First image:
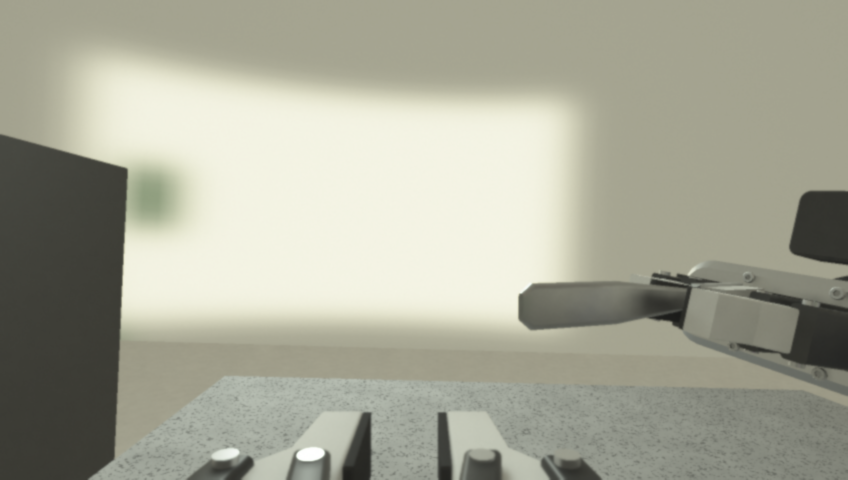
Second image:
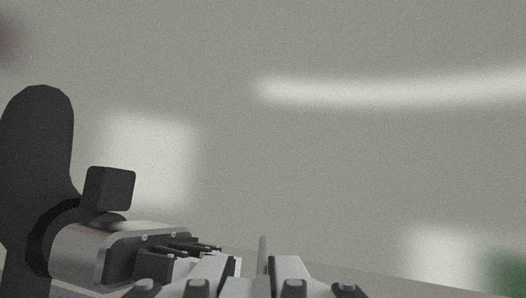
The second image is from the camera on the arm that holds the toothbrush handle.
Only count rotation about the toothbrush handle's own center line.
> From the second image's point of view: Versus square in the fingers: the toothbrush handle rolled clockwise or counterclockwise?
clockwise
